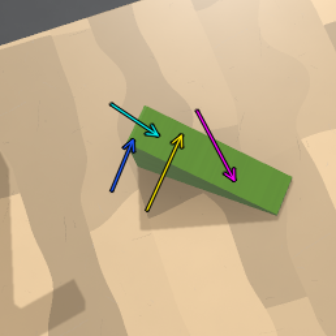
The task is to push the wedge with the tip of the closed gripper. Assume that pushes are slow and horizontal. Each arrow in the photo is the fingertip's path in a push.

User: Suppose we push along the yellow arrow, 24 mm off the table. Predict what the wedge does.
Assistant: It slides, and turns clockwise by about 30° (seen from above).

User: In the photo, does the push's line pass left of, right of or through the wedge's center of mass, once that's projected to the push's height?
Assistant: Left of it

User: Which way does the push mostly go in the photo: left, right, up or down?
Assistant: up
